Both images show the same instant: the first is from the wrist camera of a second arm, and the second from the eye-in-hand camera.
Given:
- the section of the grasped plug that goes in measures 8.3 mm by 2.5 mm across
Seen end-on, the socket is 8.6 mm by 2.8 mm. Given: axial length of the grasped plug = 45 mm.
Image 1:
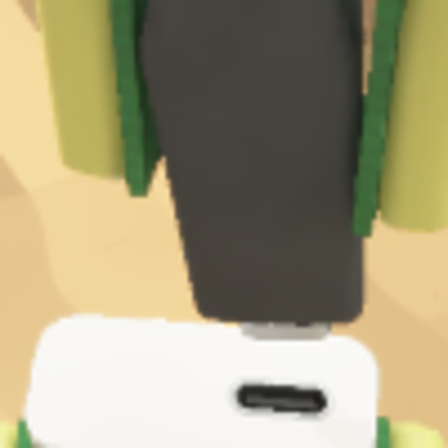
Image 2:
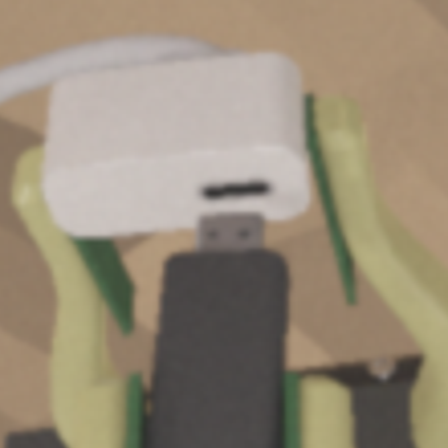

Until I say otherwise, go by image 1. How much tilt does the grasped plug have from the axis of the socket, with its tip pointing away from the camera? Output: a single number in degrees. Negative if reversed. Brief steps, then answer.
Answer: If it were straight, the grasped plug would be seen about 32° from end-on
It's seen about 31° from end-on
Its tail end leans 32 - 31 = 1° nearer to the camera, so its tip points further from the camera
=> 1

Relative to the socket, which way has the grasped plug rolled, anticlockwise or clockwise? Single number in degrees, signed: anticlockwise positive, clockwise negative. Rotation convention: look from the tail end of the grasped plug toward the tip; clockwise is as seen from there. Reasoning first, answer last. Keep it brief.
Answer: Across its tip, its midline runs from (239, 328) to (330, 331)
Matched to the socket, that would run from (239, 327) to (330, 331)
So it's rolled about 1° anticlockwise
=> 1

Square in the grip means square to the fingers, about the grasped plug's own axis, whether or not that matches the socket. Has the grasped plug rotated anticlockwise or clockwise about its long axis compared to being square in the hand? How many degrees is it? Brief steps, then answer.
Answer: Across its tip, its midline runs from (239, 328) to (330, 331)
Square in the fingers, that would run from (240, 323) to (329, 336)
So it's rolled about 8° anticlockwise
=> Anticlockwise, 8°

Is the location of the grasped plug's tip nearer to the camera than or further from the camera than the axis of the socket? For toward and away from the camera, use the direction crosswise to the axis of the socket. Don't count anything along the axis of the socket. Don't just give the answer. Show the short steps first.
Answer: Image 1: tip at (284, 329), socket at (281, 398)
Image 2: tip at (231, 217), socket at (235, 190)
Let g be the gap along the axis, d the offset away from image 1's camera, and s the offset to the right in image 1
s ≈ 0.0 mm
In image 1 it looks 6.2 mm out along the axis: 0.49 g + 0.87 d = 6.2
In image 2 it looks 3.2 mm out along the axis: 0.79 g - 0.61 d - 0.09 s = 3.2
Solving: g = 6.7 mm, d = 3.4 mm
=> Further

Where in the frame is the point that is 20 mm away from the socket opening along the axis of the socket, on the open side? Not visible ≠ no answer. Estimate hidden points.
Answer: (287, 276)

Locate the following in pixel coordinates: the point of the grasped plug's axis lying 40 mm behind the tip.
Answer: (250, 15)

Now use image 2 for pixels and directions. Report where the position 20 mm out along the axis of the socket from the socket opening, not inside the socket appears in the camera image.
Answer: (237, 326)

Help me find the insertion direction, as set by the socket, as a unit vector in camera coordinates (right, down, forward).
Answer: [-0.02, -0.92, 0.38]

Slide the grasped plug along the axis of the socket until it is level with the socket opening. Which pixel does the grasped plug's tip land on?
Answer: (231, 173)

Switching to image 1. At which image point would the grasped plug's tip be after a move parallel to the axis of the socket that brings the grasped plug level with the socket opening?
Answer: (282, 367)
